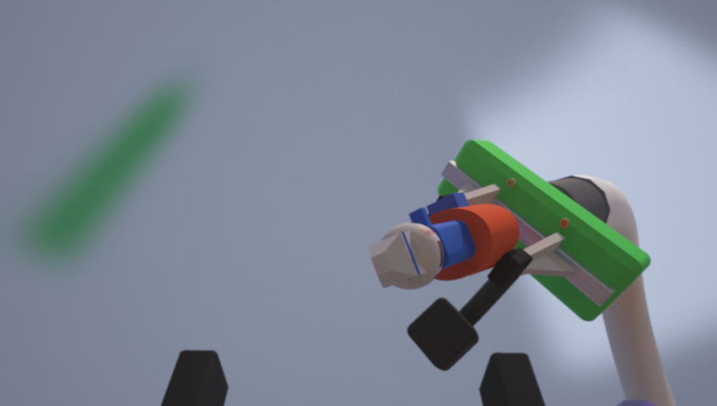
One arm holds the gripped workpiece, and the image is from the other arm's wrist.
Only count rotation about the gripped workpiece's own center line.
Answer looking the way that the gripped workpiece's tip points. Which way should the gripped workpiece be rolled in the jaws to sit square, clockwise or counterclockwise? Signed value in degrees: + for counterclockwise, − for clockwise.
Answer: -29

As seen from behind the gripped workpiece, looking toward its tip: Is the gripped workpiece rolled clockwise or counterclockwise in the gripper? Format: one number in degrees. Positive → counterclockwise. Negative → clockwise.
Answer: 29

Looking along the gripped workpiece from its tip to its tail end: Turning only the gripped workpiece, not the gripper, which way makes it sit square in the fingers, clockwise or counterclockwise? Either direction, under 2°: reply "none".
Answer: counterclockwise
